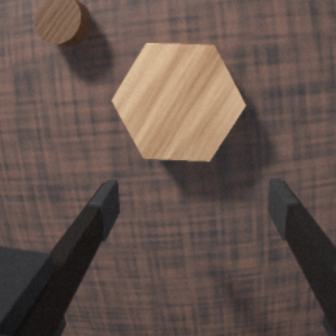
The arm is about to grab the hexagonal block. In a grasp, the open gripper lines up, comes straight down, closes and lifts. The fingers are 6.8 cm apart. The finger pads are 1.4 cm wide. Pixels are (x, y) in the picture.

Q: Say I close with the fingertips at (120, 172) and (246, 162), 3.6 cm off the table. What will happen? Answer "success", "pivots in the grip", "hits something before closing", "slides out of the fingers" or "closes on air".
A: closes on air
